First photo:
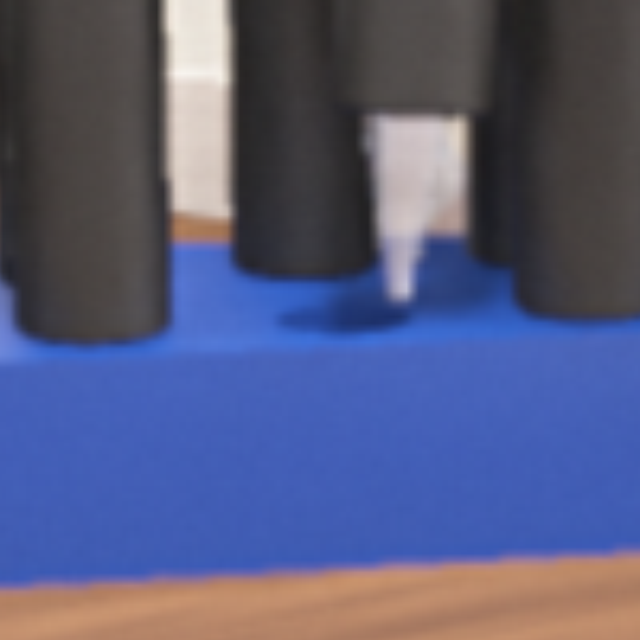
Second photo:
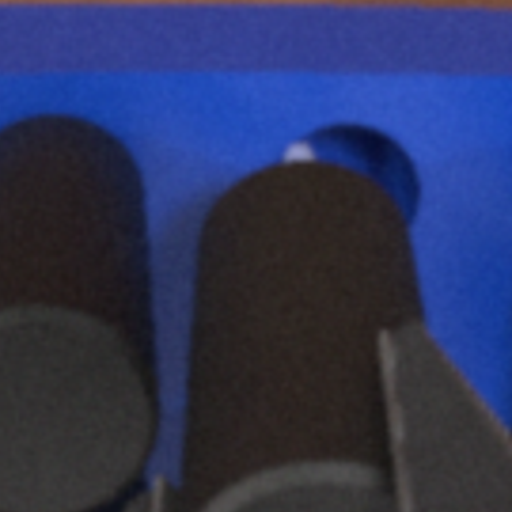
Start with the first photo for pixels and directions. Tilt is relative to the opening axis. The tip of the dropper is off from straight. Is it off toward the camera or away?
toward

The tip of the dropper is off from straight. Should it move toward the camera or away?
away

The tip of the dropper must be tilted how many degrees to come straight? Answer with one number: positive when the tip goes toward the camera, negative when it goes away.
-5°

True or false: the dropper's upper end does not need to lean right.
true

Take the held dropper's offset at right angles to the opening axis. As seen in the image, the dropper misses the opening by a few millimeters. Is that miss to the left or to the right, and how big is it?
To the right, 7.0 mm

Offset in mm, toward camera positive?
5.9 mm

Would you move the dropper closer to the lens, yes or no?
No
